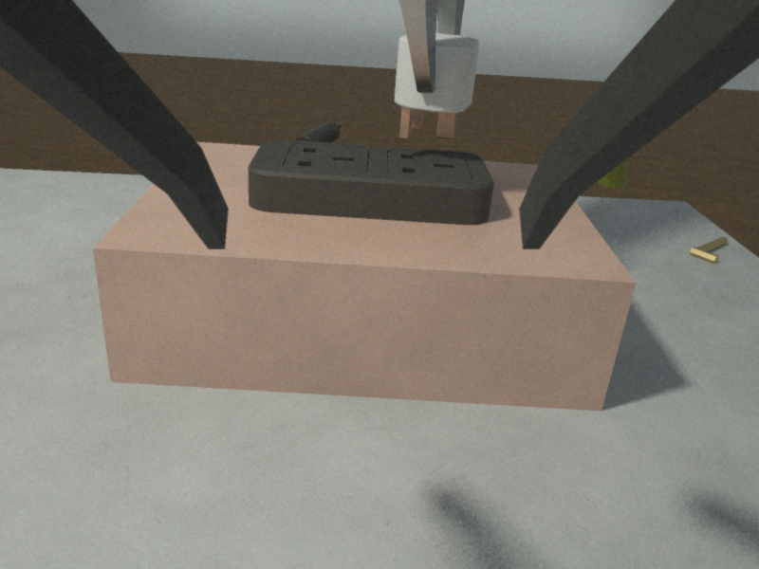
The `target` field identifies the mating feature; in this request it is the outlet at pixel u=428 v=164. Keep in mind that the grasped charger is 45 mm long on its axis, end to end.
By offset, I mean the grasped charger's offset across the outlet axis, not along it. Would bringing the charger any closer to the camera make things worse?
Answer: No

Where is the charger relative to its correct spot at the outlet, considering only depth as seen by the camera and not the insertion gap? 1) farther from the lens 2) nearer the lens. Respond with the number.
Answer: 1

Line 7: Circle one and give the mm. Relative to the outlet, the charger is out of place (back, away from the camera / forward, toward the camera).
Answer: Back, away from the camera, 17.5 mm
